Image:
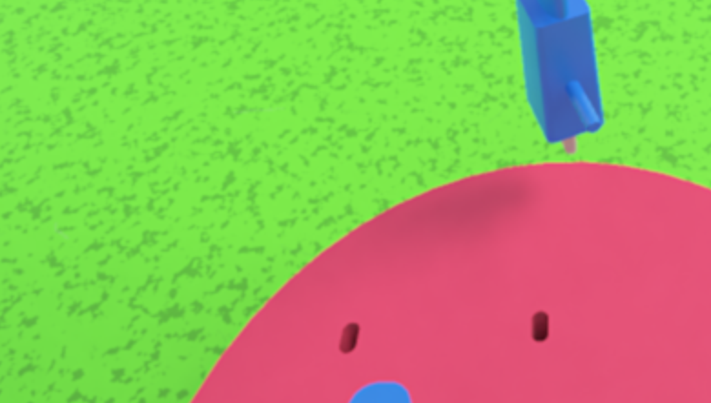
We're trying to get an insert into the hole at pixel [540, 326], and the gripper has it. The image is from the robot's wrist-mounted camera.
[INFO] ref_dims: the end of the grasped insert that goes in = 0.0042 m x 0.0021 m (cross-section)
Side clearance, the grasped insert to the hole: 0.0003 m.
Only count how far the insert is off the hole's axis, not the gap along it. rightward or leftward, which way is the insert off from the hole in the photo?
rightward

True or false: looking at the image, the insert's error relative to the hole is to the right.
True

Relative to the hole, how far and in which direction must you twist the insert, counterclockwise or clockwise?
Twist it 20° clockwise.

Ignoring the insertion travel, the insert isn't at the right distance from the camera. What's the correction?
Bring it closer to the camera.

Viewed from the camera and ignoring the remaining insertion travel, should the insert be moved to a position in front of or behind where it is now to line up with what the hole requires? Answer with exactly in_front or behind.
in_front

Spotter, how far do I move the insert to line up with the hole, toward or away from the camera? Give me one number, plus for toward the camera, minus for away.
+25 mm
